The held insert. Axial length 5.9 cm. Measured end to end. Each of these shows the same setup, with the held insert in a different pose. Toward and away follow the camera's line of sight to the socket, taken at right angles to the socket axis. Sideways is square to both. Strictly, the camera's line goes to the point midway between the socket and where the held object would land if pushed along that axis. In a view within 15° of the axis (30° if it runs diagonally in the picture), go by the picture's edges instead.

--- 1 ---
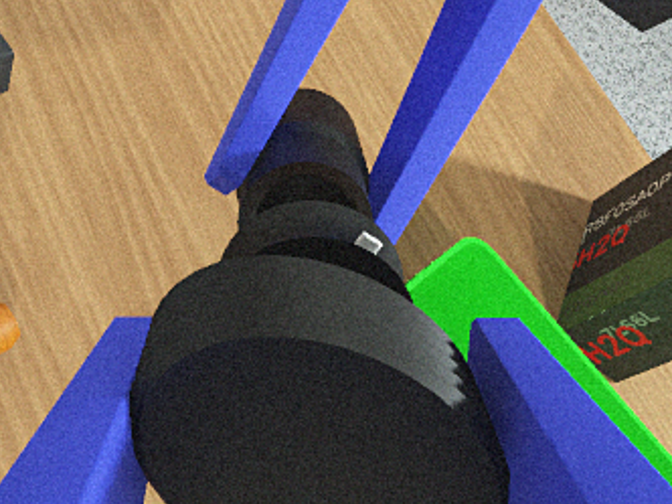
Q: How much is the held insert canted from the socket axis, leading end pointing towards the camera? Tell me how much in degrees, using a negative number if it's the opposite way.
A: 0

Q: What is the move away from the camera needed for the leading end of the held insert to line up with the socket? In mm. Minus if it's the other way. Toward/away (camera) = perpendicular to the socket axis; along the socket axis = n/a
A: +0.1

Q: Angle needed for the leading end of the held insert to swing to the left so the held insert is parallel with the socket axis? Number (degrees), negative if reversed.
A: 0

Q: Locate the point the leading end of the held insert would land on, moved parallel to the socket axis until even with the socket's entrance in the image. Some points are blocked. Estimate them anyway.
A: (305, 225)

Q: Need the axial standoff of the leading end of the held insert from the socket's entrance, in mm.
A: 6.0 mm

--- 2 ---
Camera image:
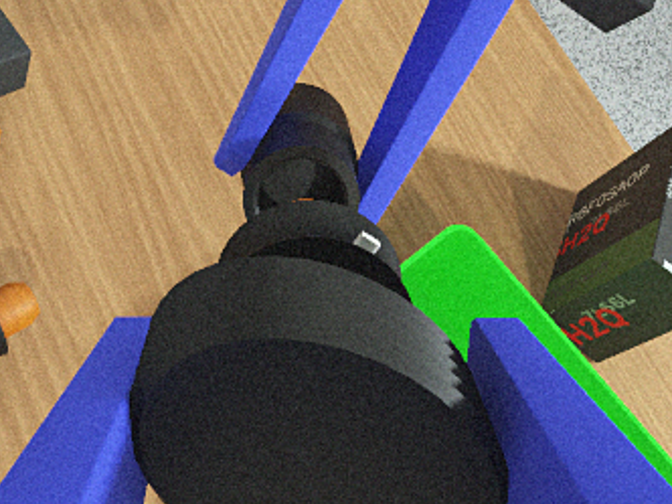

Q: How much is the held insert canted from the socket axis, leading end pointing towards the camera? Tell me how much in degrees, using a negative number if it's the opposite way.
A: 0

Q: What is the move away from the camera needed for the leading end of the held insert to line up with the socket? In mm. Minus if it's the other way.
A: +4.6

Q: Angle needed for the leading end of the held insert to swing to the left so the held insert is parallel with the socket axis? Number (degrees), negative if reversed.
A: 0

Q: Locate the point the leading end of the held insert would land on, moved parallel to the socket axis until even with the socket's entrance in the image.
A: (300, 180)

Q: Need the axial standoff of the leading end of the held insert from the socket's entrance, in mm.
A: 28.3 mm

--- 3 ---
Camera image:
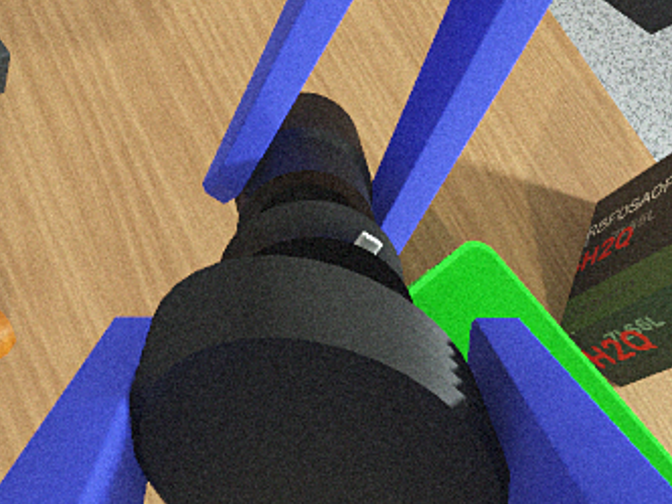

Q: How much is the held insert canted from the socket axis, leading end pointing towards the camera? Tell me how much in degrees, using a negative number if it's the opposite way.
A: 0

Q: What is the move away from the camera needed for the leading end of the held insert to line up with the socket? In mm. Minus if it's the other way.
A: 0.0

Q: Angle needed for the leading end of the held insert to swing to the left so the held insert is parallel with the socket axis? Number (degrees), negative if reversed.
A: 0

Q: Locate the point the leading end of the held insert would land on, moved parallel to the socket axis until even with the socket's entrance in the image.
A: (306, 236)

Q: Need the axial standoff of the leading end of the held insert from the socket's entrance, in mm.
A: 1.0 mm

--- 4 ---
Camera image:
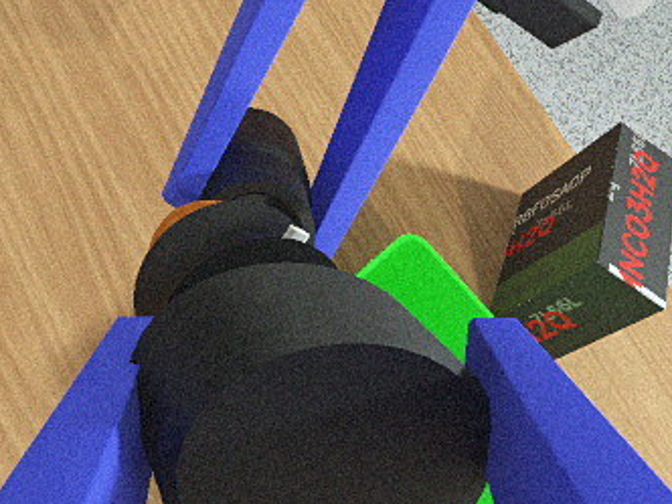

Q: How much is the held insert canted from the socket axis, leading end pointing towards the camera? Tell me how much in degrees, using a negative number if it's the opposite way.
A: +1

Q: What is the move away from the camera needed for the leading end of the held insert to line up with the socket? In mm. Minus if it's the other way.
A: +10.0

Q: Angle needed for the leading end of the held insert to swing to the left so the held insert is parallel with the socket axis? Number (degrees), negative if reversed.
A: -18

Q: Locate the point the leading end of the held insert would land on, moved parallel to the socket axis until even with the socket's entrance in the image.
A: (197, 193)

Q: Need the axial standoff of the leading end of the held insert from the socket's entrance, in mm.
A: 21.4 mm

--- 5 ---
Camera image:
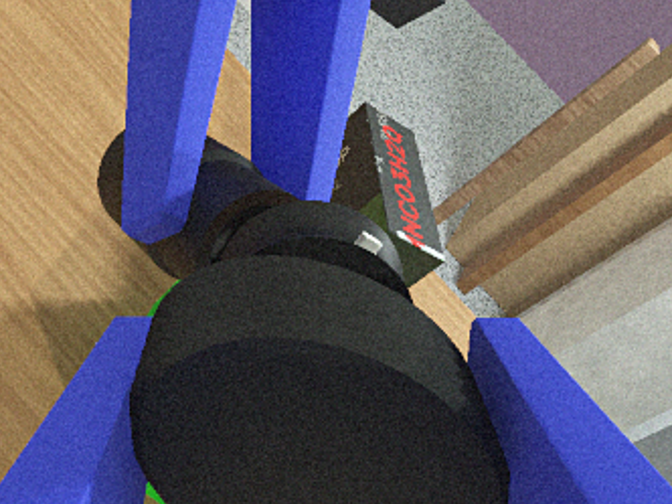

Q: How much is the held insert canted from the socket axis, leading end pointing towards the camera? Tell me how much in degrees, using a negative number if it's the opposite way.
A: -23

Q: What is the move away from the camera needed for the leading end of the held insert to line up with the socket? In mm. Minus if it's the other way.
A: -3.3

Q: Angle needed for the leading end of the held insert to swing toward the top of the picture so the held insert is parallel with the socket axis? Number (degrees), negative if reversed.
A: -20

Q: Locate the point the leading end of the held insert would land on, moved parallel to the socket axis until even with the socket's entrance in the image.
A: (295, 231)

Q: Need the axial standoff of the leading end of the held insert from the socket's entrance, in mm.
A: 3.7 mm

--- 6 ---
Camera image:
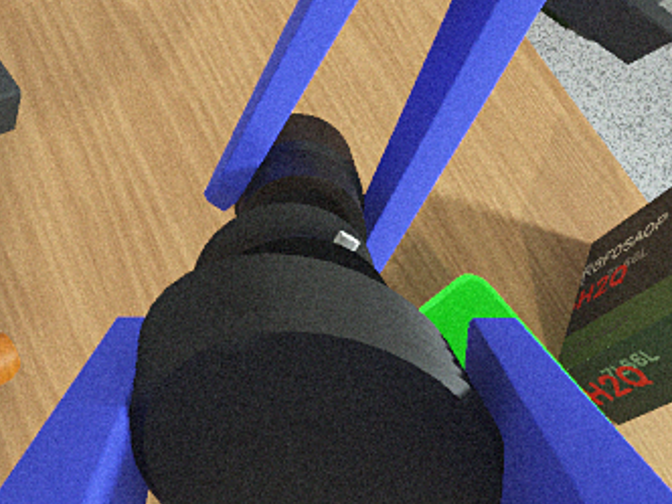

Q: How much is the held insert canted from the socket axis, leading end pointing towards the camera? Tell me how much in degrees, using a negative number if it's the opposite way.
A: +3

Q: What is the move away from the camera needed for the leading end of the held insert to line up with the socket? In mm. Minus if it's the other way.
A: +2.5

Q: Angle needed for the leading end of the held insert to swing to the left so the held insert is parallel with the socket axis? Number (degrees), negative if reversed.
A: -6

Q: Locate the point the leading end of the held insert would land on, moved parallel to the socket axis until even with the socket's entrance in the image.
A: (273, 225)

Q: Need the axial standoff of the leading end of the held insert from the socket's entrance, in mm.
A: 9.8 mm

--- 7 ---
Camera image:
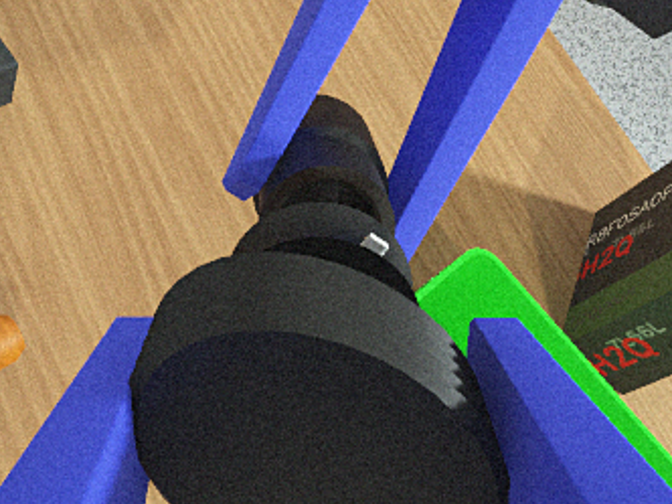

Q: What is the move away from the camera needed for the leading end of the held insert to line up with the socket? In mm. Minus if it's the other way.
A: -0.2

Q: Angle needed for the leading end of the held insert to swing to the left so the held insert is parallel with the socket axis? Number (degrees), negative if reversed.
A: +3

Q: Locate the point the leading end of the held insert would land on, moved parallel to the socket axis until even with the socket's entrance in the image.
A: (316, 233)

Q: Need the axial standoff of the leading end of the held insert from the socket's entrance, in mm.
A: 4.1 mm

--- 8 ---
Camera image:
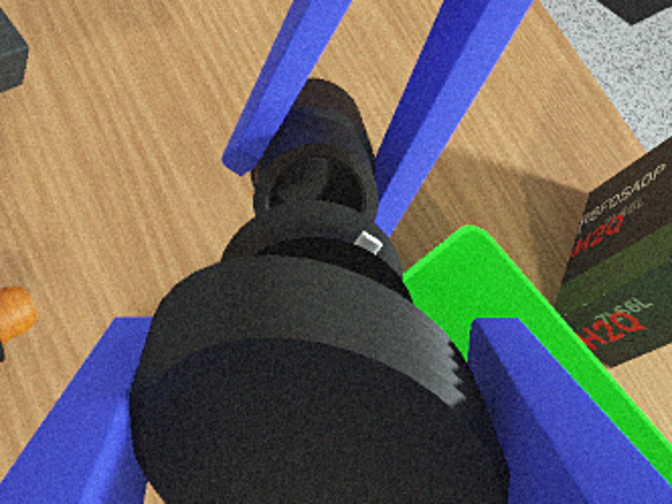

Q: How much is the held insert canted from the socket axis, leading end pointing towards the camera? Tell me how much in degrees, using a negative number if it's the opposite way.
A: 0

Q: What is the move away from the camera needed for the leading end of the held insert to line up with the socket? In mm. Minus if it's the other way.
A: +1.0

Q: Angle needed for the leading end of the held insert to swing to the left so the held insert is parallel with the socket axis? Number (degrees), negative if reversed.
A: 0

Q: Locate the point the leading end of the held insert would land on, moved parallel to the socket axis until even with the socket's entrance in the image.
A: (303, 199)

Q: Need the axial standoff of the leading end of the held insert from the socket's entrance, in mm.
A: 18.3 mm
